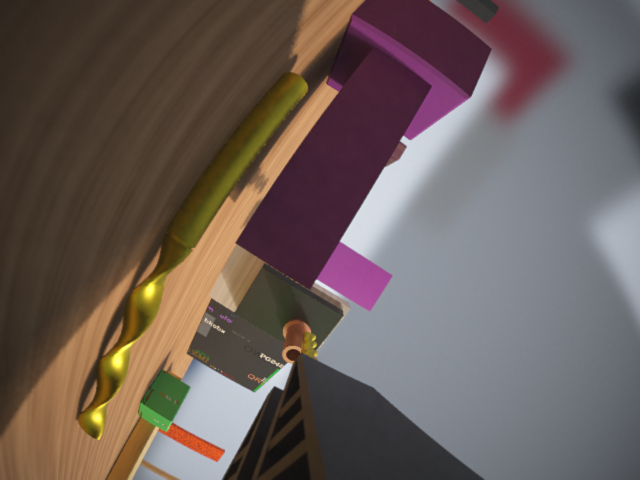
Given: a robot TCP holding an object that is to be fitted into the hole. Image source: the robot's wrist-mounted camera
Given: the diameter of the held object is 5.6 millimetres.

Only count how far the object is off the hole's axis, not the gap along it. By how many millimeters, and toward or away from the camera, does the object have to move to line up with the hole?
12.5 mm away from the camera.
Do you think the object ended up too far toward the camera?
Yes
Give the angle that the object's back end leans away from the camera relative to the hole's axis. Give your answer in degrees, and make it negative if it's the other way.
-21
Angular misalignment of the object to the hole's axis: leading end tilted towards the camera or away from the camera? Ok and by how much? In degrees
21° away
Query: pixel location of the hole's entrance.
[293, 355]
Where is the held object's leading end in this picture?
[309, 335]
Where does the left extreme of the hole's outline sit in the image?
[285, 354]
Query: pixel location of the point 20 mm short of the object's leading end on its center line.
[309, 346]
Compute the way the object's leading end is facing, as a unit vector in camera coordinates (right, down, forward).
[-0.03, 0.13, 0.99]
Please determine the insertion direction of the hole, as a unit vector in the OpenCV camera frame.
[0.00, -0.23, 0.97]
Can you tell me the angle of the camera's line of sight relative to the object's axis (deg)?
11
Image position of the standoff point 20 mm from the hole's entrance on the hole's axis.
[289, 383]
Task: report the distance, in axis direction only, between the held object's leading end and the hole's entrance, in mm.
1.7
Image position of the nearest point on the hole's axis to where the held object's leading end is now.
[293, 357]
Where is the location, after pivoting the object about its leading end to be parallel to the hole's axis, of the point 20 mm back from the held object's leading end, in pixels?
[307, 363]
